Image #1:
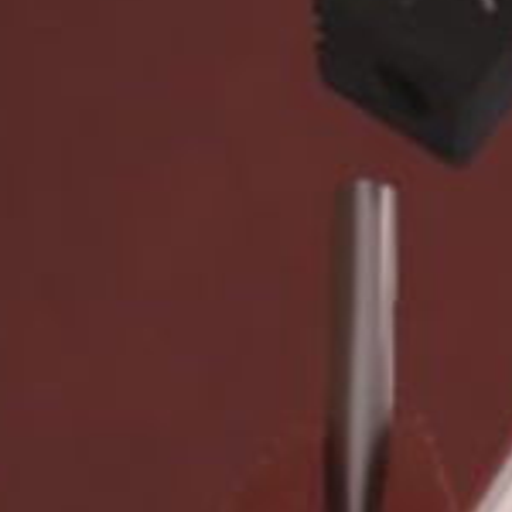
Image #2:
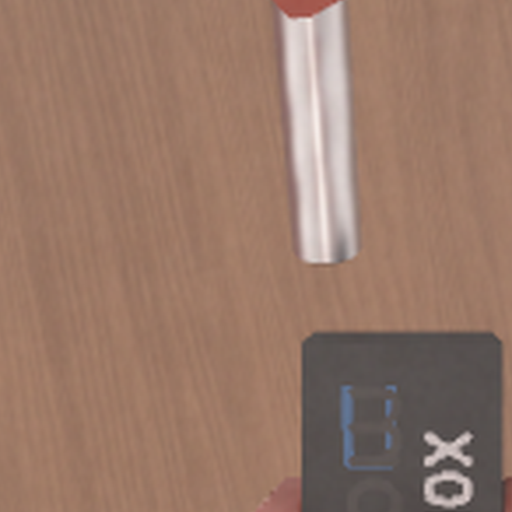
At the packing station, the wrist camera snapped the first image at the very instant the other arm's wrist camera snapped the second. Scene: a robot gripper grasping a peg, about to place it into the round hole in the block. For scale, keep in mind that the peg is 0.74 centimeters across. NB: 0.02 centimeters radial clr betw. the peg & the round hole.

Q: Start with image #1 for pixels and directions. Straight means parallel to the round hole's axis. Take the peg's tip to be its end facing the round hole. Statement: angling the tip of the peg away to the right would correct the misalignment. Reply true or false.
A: true
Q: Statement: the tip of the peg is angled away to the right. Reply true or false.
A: false
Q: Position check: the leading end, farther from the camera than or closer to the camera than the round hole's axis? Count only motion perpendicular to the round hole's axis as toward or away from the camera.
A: farther
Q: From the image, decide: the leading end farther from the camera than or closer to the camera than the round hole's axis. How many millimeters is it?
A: 9 mm farther
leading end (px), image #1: (363, 191)
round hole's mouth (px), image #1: (396, 90)
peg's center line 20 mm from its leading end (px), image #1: (360, 353)
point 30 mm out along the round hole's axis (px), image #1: (238, 296)
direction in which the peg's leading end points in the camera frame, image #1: [0.00, -0.96, 0.27]
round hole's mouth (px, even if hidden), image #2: (422, 333)
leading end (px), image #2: (327, 249)
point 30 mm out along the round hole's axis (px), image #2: (421, 45)
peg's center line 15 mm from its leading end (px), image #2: (318, 115)
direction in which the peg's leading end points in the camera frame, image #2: [-0.01, 0.79, 0.61]
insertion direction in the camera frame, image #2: [0.00, 1.00, 0.06]
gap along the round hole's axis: 9 mm
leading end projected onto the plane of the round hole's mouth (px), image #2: (328, 333)
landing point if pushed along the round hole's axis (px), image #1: (405, 135)
